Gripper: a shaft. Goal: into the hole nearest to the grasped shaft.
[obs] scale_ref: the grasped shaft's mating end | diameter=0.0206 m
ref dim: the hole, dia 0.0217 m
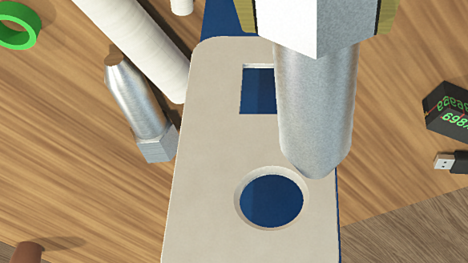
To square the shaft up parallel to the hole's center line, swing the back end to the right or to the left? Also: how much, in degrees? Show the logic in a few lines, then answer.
Tip at (315, 164)
50 mm back along its center line: (316, 43)
If it were straight, that would be at (321, 44)
The difference has a component of 5.3 px to the left
At about 4.25 px/mm, that's 5.3 / 4.25 = 1.2 mm
Its back end leans asin(1.2 / 50) = 1° that way, so its tip points to the right
=> Right, 1°

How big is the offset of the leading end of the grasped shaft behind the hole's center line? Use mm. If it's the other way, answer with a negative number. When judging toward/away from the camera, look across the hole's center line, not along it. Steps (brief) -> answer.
Tip at (315, 164), hole at (271, 197)
Gap along the axis ≈ 25.2 mm
Pushed straight in, it lands at (313, 207)
Its miss has a component of 10.7 px toward the viewer
Scale that way ≈ 2.59 px/mm
Offset = 10.7 / 2.59 = 4.1 mm
=> -4.1
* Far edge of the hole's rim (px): (272, 170)
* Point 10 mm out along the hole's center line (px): (270, 180)
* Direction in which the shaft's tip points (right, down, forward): [-0.02, 0.62, 0.78]
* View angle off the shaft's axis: 34°
